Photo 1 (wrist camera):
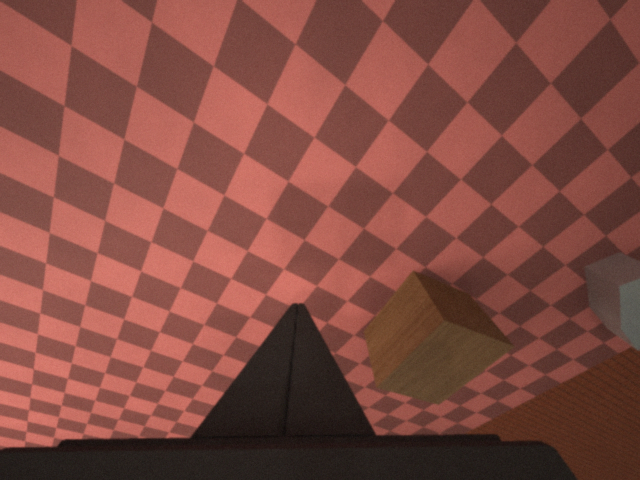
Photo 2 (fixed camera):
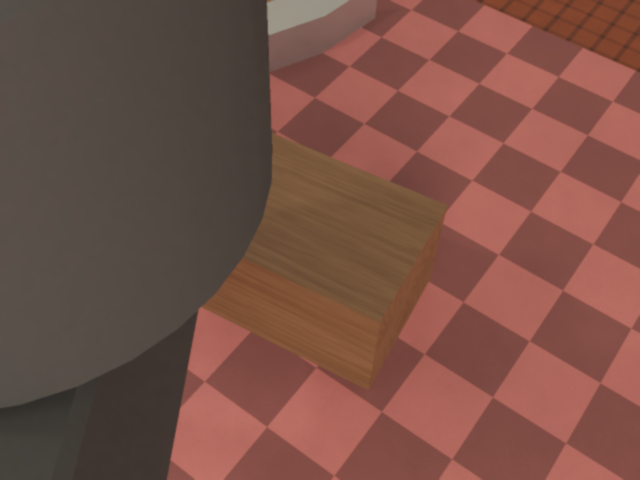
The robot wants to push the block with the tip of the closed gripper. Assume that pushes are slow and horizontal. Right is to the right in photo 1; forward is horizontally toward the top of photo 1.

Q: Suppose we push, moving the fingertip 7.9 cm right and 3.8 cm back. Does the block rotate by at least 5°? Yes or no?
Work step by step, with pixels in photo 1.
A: The push goes from [298, 305] to [424, 349].
In photo 1, it goes mostly right.
The center of mass is at [425, 337]. Projected to the push's height, it's at [433, 351].
The push's line passes through the center of mass.
Pushing right, through the center of mass, slides it with almost no turn.
Answer: No
